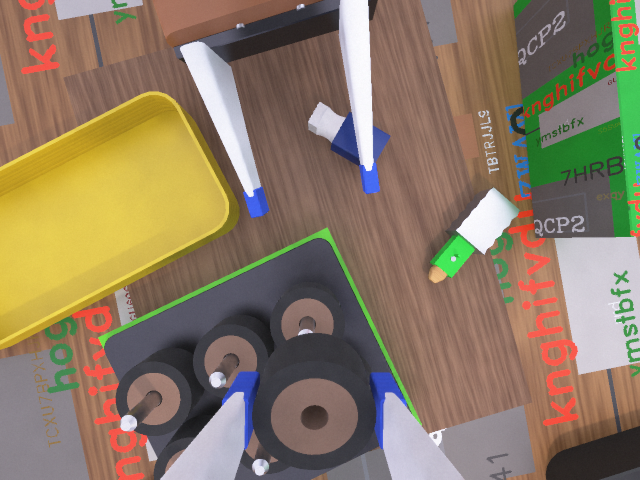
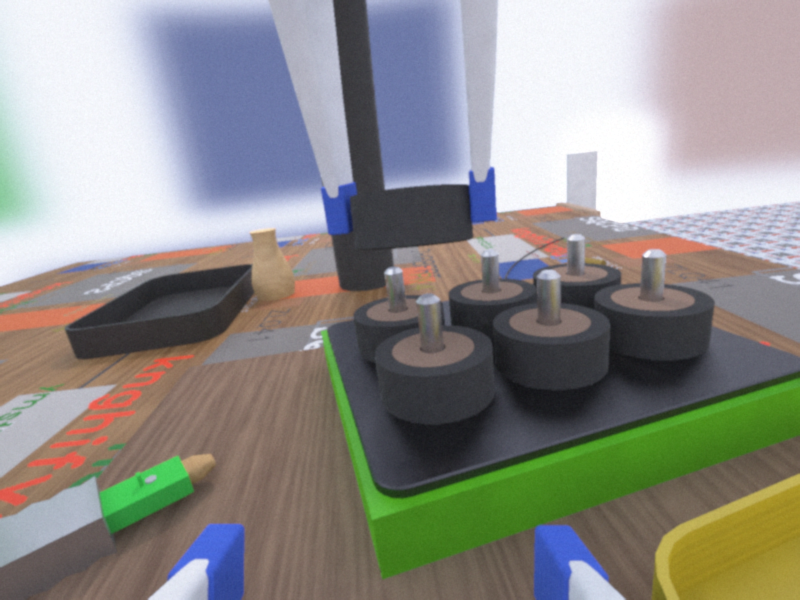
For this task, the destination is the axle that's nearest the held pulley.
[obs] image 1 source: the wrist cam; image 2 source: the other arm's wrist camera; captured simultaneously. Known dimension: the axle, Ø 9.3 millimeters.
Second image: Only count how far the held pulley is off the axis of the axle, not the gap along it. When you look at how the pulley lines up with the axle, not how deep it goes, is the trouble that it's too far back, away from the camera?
Yes

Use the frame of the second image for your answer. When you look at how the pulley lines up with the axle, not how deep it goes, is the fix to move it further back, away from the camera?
No

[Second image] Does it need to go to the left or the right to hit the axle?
right

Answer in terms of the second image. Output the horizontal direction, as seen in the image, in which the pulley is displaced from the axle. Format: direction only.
left

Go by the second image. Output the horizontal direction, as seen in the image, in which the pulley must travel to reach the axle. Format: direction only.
right

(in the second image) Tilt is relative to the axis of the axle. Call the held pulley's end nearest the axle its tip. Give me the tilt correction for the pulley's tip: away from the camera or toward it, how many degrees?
Away from the camera, 8.2°
